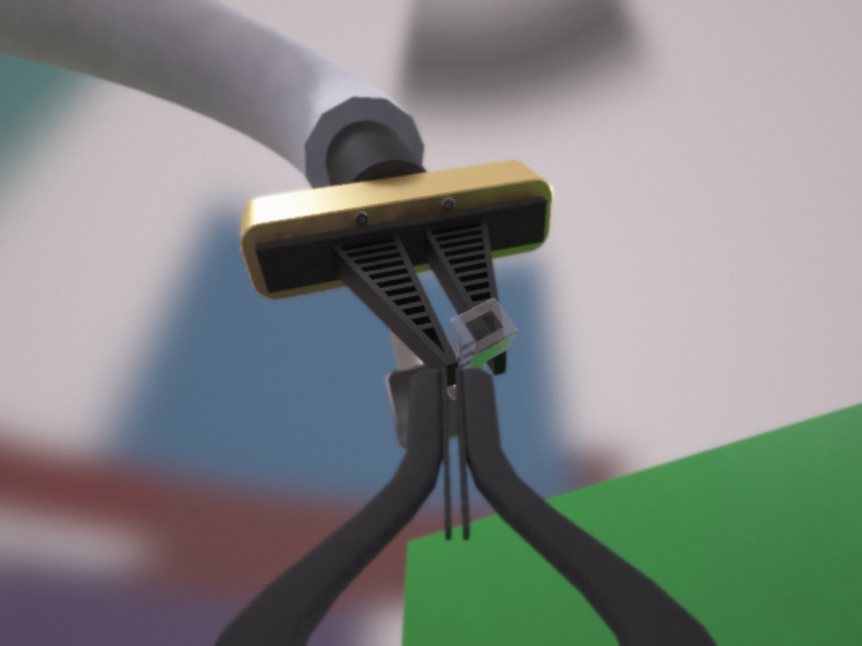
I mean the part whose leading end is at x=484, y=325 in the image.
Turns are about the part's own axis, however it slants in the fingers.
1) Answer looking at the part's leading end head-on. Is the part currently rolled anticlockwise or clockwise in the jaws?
anticlockwise

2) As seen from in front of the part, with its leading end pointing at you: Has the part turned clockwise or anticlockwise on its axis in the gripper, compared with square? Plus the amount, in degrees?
16° anticlockwise
